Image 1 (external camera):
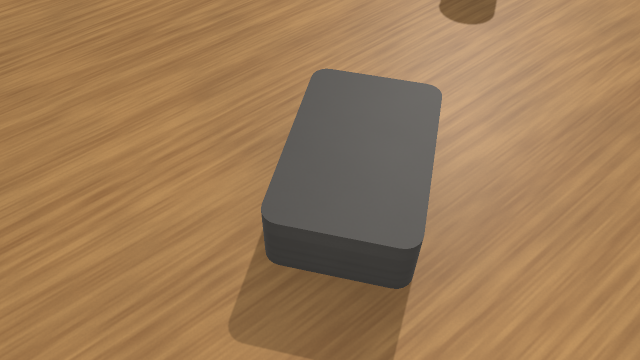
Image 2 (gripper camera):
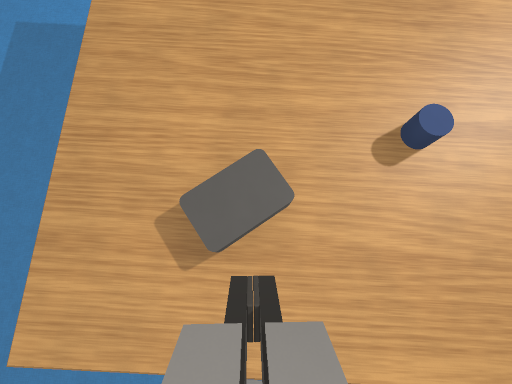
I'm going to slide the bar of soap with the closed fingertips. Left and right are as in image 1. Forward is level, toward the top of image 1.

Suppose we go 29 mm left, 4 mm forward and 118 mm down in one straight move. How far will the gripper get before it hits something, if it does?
All the way
